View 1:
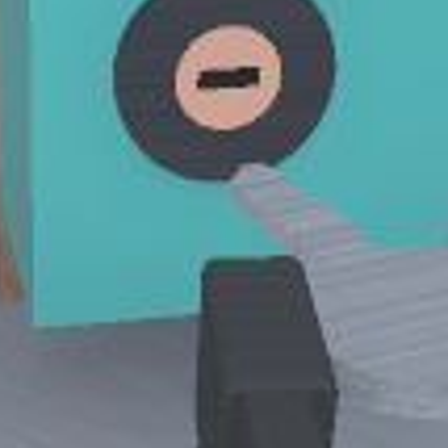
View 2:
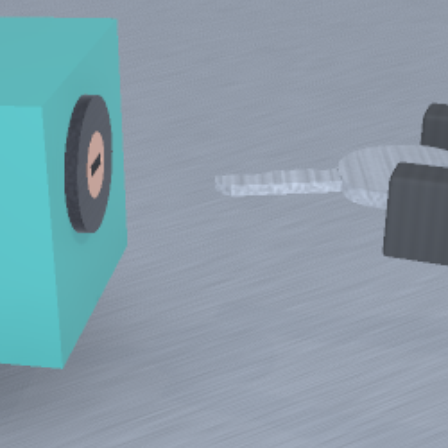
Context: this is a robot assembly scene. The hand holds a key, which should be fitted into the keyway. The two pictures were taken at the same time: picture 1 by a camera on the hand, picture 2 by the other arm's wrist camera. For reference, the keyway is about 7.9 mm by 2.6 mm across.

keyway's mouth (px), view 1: (228, 78)
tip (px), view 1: (250, 174)
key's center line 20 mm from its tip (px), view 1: (341, 251)
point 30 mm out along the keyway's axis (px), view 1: (303, 179)
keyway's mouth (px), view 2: (95, 164)
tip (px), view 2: (215, 184)
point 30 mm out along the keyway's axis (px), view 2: (241, 171)
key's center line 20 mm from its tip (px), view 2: (318, 179)
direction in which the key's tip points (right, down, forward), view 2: [-0.99, 0.03, 0.11]
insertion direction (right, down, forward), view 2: [-0.97, -0.08, 0.24]
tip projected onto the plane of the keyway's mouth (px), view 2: (90, 178)
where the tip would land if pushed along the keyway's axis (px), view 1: (194, 89)
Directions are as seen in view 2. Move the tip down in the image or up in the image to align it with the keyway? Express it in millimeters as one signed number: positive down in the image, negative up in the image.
-2.7
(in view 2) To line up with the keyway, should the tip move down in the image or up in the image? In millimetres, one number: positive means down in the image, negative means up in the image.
-2.7
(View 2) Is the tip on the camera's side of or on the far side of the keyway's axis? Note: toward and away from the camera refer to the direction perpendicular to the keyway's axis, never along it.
camera's side
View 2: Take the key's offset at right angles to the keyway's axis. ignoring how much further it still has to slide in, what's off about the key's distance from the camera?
it's too close
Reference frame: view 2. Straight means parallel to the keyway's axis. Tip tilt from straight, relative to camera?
9° toward the camera.
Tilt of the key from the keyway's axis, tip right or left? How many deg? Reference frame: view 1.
left, 10°
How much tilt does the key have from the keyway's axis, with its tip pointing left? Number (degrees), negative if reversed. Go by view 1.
10
